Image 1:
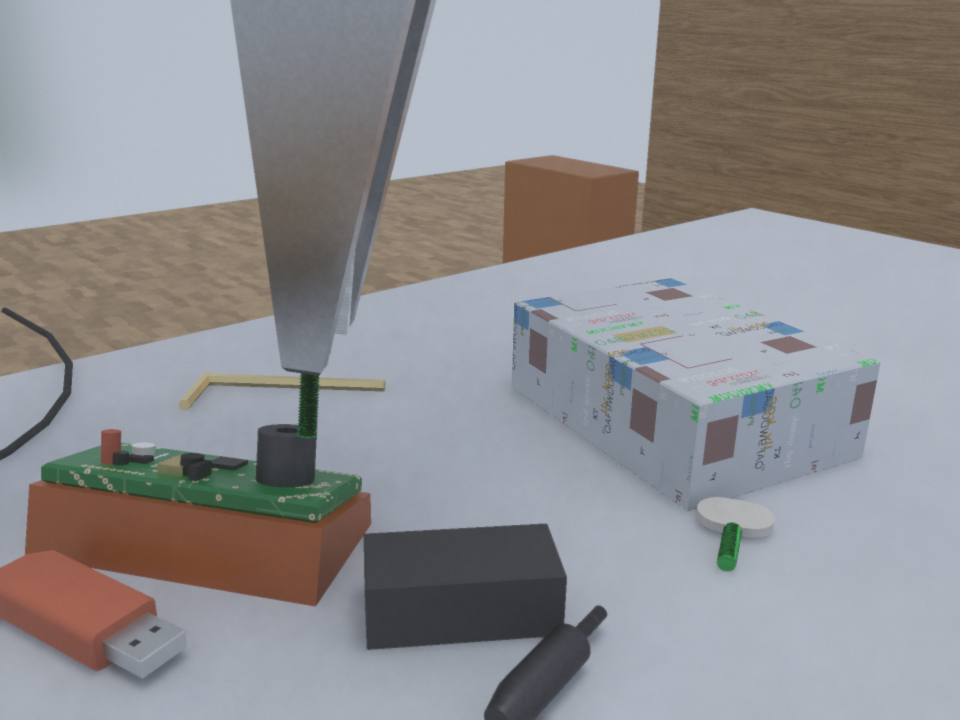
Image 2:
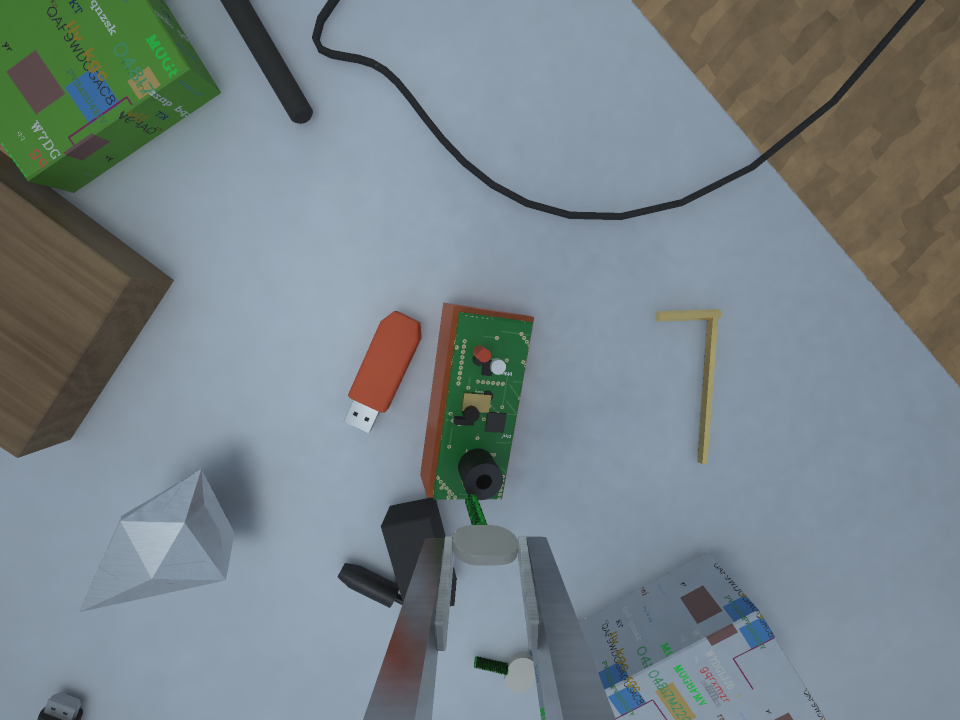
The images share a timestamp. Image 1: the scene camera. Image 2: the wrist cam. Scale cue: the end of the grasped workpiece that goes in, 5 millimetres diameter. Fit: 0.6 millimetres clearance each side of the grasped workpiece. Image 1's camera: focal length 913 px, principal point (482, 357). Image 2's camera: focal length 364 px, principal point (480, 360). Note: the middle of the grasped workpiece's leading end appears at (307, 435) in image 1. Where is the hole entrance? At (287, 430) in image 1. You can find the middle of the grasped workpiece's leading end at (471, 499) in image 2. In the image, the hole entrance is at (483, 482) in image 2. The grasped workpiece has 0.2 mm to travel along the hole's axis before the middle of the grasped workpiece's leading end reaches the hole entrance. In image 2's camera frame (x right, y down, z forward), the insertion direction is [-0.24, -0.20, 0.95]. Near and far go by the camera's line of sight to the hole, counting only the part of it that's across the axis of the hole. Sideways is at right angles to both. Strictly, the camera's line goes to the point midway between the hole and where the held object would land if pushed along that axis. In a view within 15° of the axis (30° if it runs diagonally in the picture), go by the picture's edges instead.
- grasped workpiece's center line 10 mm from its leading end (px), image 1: (308, 396)
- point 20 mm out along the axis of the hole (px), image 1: (291, 352)
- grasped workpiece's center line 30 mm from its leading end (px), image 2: (490, 558)
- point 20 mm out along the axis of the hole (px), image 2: (499, 514)
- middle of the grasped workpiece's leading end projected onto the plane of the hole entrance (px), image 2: (471, 499)
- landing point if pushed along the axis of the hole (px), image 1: (307, 436)

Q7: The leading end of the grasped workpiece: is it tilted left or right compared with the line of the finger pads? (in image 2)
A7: left

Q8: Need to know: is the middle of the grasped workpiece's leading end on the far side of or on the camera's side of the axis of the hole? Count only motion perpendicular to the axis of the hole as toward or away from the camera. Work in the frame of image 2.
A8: far side

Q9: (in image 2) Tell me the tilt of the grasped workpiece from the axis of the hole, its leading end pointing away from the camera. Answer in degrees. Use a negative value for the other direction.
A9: 1
